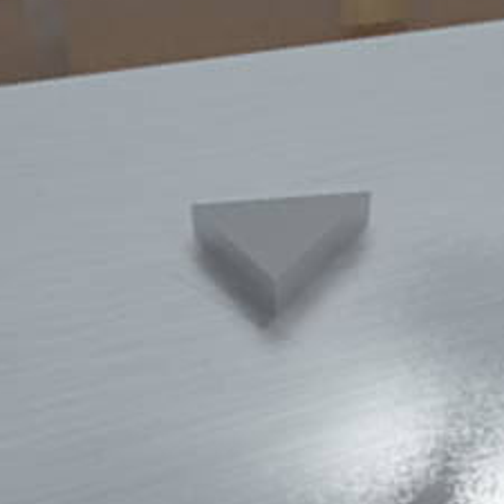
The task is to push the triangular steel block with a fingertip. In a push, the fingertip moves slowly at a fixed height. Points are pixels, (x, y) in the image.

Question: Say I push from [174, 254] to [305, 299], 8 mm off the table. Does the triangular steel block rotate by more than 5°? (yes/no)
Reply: yes
